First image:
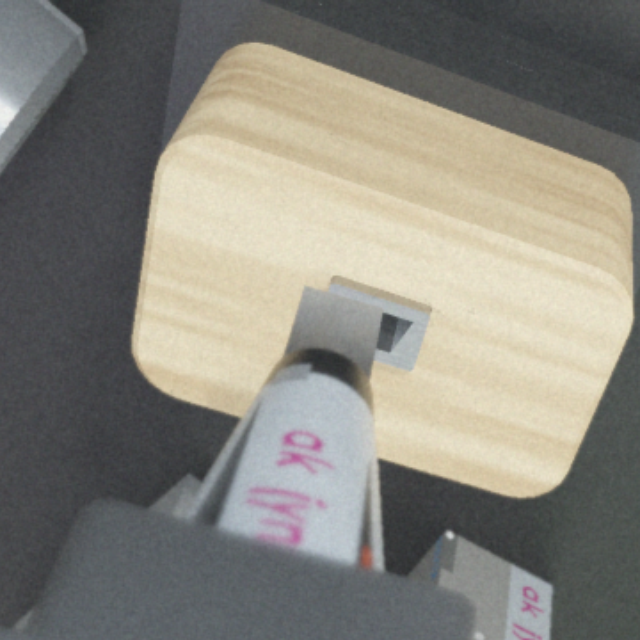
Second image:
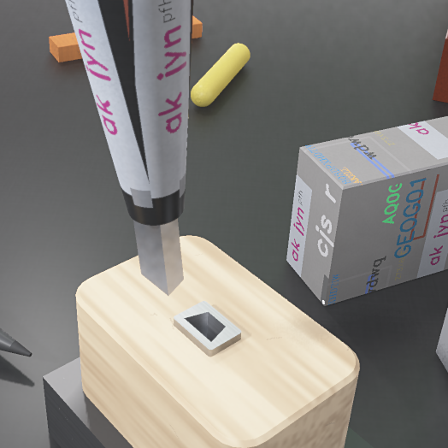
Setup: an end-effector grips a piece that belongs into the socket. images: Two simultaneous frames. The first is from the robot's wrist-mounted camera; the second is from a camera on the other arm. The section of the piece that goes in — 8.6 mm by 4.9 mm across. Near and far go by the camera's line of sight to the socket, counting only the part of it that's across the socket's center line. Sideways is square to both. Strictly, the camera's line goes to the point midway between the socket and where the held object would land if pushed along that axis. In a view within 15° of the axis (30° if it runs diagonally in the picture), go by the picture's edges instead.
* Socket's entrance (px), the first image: (372, 328)
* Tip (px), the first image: (339, 316)
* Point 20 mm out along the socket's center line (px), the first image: (349, 416)
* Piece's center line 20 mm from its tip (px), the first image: (317, 406)
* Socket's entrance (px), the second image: (207, 324)
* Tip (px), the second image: (164, 279)
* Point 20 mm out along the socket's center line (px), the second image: (210, 253)
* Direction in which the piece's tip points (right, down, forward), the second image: [0.04, 0.80, 0.60]
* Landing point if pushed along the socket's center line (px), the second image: (163, 366)
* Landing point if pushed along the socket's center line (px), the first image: (369, 216)
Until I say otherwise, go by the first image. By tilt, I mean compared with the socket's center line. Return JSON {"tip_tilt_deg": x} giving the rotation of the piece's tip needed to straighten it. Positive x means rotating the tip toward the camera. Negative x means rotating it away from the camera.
{"tip_tilt_deg": 6}
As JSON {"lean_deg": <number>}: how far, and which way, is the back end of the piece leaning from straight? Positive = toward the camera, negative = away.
{"lean_deg": 6}
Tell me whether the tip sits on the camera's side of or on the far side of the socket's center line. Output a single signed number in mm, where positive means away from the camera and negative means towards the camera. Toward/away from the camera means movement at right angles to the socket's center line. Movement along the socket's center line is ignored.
-15.1
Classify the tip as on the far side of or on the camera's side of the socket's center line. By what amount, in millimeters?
15.1 mm to the camera's side
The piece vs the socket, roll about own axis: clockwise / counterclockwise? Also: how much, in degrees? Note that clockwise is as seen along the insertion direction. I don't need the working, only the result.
1° counterclockwise
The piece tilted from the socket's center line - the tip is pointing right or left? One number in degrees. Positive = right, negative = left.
-1
